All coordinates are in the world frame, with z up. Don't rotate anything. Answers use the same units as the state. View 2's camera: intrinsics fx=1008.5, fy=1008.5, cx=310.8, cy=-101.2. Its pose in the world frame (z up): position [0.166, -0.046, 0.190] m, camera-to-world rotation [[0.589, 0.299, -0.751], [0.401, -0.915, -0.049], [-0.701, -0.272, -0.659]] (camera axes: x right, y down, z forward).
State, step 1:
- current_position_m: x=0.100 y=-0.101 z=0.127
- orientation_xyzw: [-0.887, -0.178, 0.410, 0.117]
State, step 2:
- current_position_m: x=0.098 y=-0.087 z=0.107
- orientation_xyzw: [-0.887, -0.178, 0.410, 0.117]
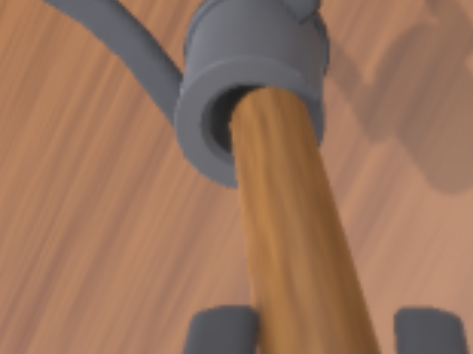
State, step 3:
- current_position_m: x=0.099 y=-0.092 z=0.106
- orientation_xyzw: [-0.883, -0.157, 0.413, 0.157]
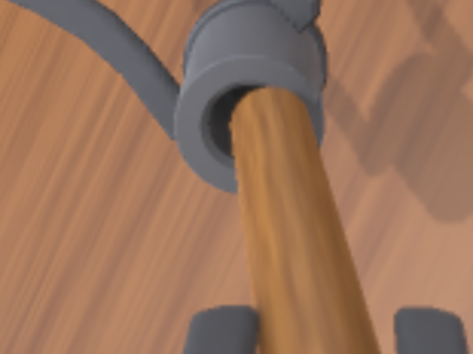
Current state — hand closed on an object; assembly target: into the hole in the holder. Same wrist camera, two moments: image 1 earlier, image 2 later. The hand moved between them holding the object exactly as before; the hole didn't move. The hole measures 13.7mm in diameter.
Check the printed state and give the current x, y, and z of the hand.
x=0.099 y=-0.092 z=0.106
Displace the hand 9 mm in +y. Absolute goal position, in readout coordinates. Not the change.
x=0.099 y=-0.083 z=0.106
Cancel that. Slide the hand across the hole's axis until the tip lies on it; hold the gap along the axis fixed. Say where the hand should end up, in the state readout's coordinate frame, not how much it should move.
x=0.097 y=-0.095 z=0.108
